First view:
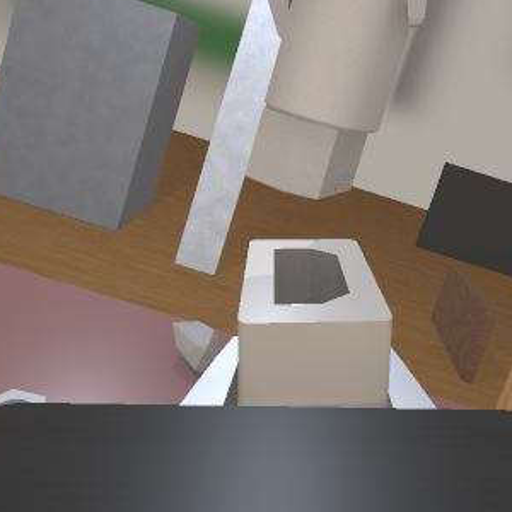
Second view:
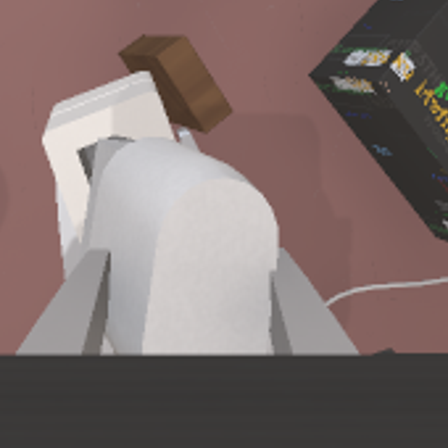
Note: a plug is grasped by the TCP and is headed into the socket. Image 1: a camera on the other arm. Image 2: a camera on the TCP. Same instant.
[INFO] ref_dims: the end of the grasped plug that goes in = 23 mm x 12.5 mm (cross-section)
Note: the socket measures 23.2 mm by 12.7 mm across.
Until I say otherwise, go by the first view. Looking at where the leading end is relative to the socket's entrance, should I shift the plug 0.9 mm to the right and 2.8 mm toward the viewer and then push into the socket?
Not yet. Swing the plug's tail end 15 degrees to the left, pivoting on its leading end. Turn it 30 degrees anticlockwise, as seen from its tail end. Then make that move, and guide it straight in.
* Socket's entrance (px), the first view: (308, 272)
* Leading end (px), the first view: (305, 183)
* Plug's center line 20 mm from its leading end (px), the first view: (336, 78)
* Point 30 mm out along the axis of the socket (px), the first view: (312, 109)
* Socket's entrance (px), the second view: (129, 194)
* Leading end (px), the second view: (122, 212)
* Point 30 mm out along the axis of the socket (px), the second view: (135, 262)
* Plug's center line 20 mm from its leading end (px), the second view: (160, 247)
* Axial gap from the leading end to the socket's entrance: 16.1 mm
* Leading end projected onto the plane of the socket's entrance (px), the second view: (120, 182)
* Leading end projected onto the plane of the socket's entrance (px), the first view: (303, 266)

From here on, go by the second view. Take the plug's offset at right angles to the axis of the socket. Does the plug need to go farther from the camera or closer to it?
Farther from the camera, by 2.6 mm.
